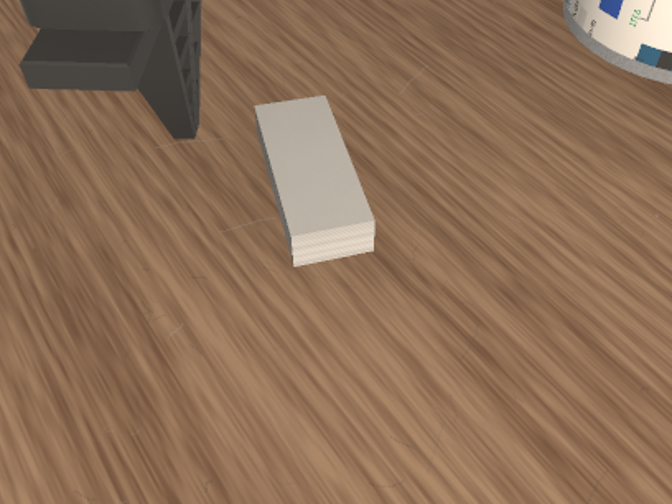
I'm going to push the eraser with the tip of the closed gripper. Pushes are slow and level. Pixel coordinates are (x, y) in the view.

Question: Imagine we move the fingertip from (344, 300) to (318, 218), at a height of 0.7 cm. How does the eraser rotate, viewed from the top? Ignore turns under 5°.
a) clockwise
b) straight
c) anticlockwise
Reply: b
